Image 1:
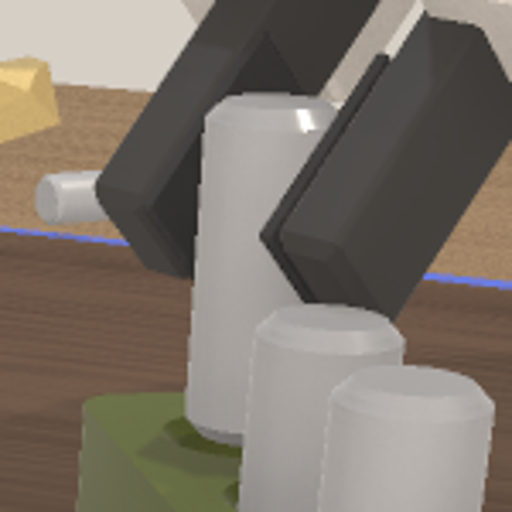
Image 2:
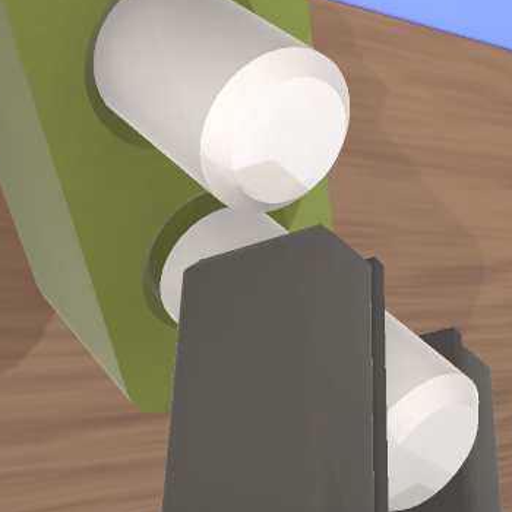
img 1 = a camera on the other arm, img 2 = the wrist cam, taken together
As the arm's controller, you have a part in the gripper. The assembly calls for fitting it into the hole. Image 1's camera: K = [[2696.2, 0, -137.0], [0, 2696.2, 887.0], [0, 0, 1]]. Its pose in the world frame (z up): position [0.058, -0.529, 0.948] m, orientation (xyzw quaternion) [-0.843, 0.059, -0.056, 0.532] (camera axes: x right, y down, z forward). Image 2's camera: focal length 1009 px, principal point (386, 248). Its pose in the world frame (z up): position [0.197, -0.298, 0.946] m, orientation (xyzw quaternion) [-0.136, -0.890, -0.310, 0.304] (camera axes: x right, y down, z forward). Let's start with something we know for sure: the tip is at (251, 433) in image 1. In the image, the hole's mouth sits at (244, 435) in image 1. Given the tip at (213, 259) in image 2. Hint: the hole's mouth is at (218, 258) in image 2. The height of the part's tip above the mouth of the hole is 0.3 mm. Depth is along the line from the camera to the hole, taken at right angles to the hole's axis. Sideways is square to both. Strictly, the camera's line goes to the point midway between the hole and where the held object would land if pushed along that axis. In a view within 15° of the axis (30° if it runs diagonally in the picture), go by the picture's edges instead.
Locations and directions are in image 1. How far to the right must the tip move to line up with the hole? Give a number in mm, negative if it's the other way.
-0.9
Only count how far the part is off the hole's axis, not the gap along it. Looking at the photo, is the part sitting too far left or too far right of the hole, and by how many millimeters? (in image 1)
Too far right, 0.9 mm
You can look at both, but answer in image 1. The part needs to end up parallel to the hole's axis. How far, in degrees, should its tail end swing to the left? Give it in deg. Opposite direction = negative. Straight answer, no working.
-1
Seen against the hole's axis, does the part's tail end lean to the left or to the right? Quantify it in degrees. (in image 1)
Left, 1°
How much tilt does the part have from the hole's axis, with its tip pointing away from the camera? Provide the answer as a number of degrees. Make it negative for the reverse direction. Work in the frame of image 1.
-1
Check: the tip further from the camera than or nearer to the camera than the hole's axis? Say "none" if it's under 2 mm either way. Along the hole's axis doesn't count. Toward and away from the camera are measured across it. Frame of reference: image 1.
none
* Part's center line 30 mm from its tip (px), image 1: (271, 182)
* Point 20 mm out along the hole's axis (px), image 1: (259, 270)
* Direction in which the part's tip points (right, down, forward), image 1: [-0.02, 0.91, 0.41]
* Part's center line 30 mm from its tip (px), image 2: (371, 403)
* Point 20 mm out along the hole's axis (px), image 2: (315, 346)
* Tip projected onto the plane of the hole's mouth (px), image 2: (211, 258)
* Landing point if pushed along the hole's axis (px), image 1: (251, 436)
